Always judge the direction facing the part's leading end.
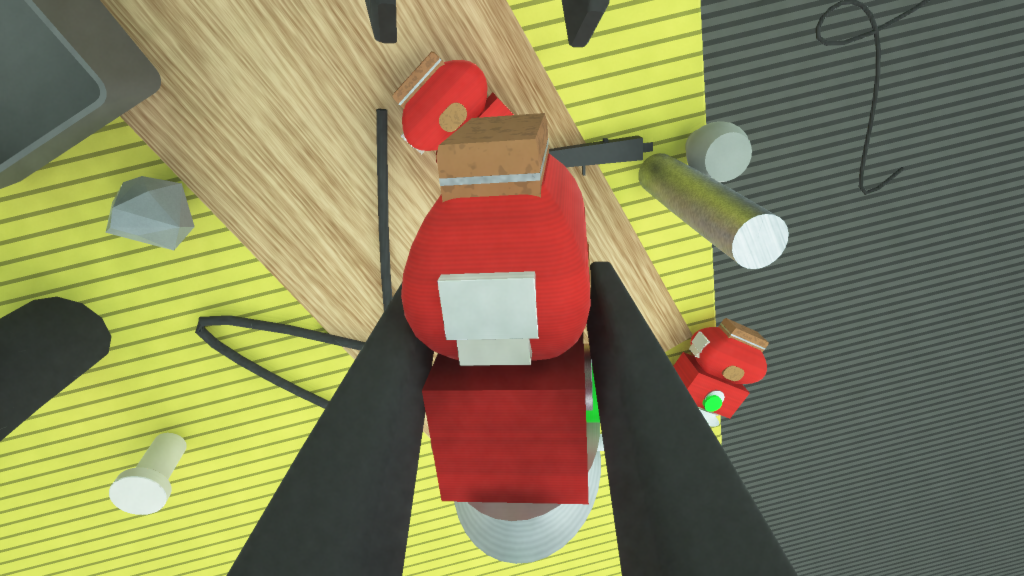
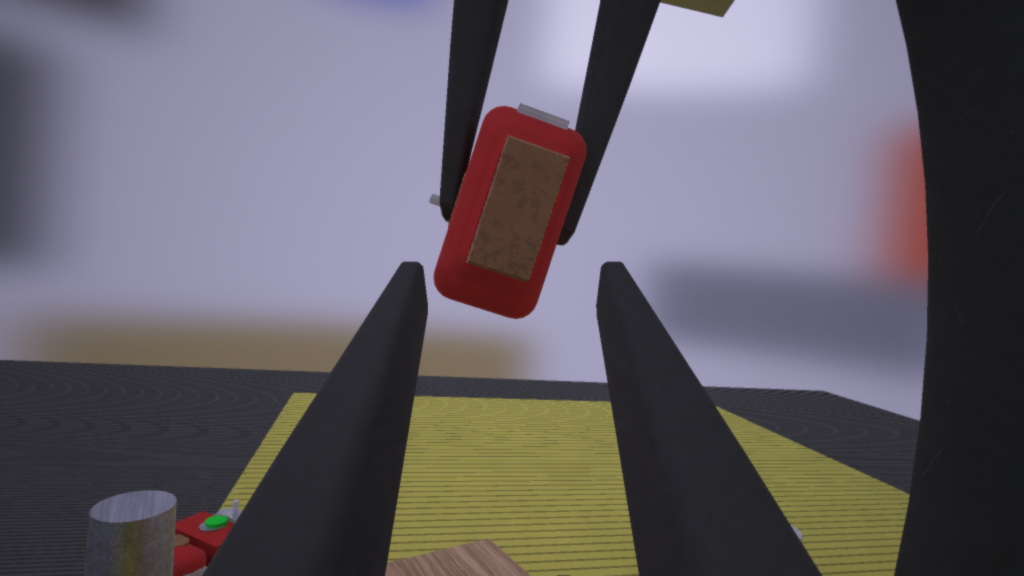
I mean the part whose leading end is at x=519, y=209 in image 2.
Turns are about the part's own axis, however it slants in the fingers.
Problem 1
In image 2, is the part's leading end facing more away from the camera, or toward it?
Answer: Toward

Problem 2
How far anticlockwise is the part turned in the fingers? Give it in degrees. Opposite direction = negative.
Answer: -5.9
